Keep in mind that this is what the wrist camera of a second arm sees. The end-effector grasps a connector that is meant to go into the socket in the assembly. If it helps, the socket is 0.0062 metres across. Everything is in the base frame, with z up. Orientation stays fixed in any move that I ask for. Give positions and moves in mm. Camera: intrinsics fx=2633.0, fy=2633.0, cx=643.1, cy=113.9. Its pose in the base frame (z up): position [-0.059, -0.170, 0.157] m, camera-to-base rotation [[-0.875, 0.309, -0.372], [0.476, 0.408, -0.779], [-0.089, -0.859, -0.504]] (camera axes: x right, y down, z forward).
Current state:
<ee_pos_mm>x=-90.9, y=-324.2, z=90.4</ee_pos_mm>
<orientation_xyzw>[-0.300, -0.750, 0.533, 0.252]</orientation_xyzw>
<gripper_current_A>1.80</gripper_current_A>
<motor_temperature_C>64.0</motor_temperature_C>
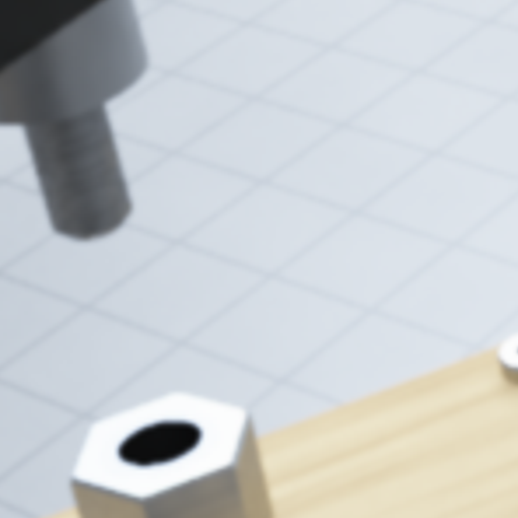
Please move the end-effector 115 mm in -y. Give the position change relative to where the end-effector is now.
x=0.0, y=-115.0, z=0.0
